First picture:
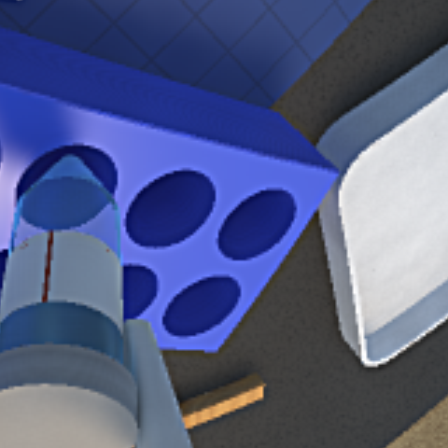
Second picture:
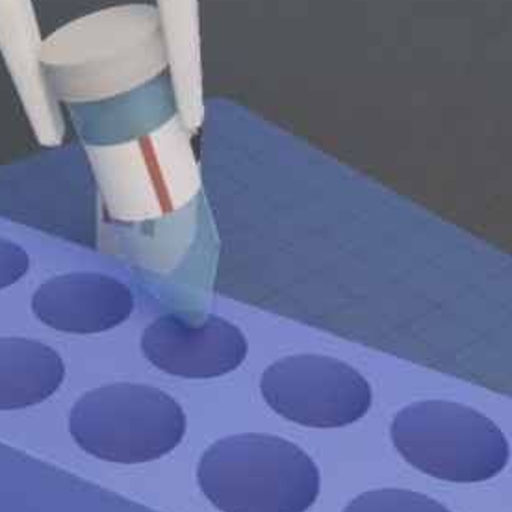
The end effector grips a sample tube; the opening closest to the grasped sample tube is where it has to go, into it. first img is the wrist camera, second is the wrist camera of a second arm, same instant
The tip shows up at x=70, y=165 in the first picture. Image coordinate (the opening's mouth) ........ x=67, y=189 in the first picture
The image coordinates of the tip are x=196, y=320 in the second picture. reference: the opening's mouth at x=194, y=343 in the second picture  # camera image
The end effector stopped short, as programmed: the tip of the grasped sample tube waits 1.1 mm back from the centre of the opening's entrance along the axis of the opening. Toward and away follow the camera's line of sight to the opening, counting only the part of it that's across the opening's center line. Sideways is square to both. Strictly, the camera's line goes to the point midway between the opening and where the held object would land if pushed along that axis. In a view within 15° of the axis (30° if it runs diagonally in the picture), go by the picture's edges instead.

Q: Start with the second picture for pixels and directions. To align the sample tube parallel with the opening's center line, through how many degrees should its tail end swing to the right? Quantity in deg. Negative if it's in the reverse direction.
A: 19

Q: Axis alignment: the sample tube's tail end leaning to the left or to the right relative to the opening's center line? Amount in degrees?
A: 19° left

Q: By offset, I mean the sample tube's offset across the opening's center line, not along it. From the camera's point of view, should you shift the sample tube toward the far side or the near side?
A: The near side

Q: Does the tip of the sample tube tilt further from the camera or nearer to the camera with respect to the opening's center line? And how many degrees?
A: 0°

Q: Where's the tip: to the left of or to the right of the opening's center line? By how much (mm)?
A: 0.2 mm right

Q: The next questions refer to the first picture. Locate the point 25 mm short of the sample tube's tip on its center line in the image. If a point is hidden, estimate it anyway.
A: x=66, y=230

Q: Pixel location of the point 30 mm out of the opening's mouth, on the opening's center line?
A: x=106, y=266

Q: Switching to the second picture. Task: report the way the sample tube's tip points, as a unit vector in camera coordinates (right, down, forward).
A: [0.28, 0.75, 0.60]

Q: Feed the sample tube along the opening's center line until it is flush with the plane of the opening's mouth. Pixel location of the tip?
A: x=196, y=323

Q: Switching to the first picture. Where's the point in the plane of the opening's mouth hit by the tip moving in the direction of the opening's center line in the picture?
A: x=69, y=162

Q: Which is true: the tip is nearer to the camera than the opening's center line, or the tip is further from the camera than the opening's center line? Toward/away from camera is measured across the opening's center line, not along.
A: nearer

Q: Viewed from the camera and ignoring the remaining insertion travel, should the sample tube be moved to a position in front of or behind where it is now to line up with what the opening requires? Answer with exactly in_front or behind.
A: behind

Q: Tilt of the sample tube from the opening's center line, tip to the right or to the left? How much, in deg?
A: 17° right

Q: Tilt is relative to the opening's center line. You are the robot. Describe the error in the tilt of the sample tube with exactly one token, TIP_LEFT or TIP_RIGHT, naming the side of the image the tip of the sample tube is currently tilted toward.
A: TIP_RIGHT
